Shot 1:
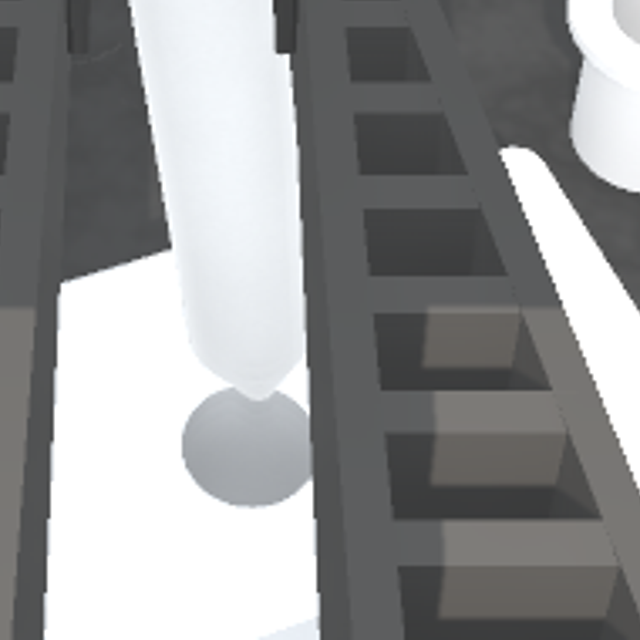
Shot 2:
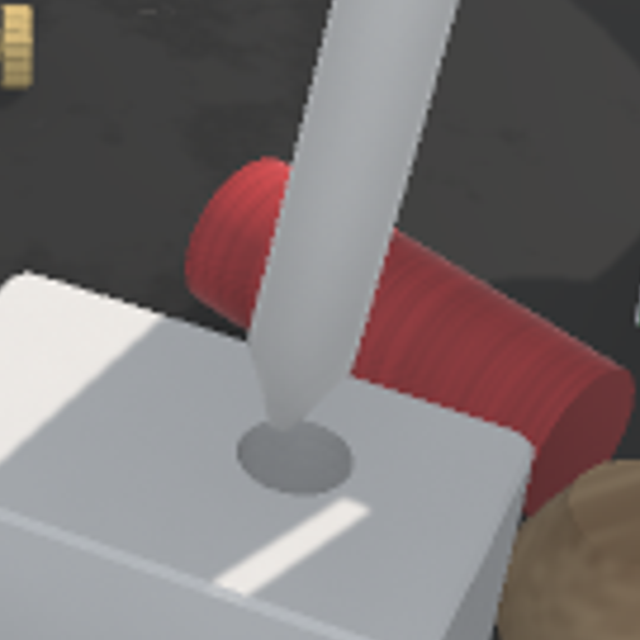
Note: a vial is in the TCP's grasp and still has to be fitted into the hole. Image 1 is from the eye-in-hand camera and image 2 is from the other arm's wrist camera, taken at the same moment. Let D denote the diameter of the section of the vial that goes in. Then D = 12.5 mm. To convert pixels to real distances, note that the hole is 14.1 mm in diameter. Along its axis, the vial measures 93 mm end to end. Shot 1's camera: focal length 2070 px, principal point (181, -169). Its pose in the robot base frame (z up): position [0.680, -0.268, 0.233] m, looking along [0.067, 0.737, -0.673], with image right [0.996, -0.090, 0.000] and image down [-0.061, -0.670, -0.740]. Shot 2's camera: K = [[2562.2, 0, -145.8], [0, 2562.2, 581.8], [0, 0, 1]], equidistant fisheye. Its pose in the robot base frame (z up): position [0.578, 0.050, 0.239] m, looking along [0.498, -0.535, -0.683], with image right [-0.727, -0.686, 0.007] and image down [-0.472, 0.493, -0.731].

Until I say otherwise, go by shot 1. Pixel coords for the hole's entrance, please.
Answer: (250, 444)
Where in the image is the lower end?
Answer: (258, 387)
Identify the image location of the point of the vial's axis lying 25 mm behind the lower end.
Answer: (239, 244)
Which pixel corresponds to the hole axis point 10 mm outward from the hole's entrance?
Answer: (252, 390)
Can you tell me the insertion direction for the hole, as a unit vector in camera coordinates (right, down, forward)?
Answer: [0.00, 0.74, 0.67]
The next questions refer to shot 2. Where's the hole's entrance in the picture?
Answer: (295, 456)
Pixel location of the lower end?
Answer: (280, 421)
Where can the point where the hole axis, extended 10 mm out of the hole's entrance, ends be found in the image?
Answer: (305, 390)
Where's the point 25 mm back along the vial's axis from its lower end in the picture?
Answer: (326, 256)
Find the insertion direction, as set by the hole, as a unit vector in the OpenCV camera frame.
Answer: [-0.01, 0.73, 0.68]
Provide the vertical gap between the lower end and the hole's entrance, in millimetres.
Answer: 6.3
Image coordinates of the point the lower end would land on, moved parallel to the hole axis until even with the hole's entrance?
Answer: (274, 462)
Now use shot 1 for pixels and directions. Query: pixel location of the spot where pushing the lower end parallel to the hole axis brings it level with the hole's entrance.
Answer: (257, 421)
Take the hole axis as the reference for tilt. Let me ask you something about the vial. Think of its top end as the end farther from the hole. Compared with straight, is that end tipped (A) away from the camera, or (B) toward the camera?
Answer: B
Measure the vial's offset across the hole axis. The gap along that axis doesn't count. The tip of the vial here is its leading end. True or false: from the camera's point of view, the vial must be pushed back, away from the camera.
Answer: False
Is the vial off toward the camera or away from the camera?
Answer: away from the camera
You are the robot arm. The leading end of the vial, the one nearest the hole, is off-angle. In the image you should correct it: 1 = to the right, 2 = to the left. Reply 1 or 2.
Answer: 2
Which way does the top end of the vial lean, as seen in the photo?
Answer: Left
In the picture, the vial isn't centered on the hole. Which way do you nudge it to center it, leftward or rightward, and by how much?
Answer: Leftward, 0.6 mm
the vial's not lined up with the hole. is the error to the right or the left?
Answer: to the right
